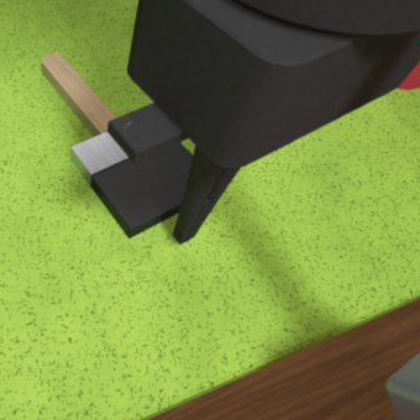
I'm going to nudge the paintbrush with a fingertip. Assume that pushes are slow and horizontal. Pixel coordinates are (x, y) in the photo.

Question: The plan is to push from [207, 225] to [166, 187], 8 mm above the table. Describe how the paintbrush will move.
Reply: It slides along with almost no turn.
